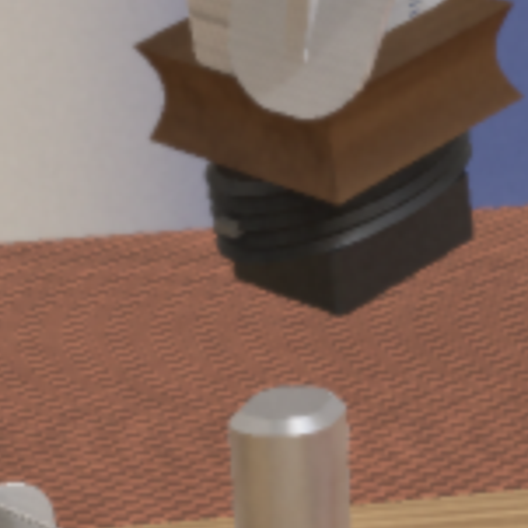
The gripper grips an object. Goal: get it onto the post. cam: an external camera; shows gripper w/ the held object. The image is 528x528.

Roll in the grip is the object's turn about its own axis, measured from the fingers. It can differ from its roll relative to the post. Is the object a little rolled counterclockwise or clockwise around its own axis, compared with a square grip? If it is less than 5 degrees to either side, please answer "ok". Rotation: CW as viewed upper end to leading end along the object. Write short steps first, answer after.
Across its leading end, its midline runs from (285, 298) to (422, 216)
Square in the fingers, that would run from (329, 306) to (379, 210)
So it's rolled about 29° clockwise
So: clockwise
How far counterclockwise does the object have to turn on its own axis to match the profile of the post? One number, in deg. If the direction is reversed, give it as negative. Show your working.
Across its leading end, its midline runs from (285, 298) to (422, 216)
Matched to the post, that would run from (332, 306) to (376, 210)
So it's rolled about 31° clockwise
So: 31
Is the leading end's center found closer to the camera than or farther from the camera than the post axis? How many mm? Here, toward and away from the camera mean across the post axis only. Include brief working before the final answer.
Leading end at (355, 257), post at (287, 402)
Gap along the axis ≈ 16.3 mm
Pushed straight on, it lands at (358, 356)
Its miss has a component of 43.4 px farther from the camera
Scale that way ≈ 1.67 px/mm
Offset = 43.4 / 1.67 = 26.0 mm
So: farther, 26.0 mm
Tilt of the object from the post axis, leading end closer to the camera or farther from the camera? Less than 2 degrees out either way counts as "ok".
farther
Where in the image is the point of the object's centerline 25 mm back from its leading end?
(335, 114)
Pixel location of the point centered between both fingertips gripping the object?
(338, 69)
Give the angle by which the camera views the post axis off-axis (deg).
74 degrees
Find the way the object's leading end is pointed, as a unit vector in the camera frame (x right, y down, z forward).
[0.08, 0.82, 0.56]
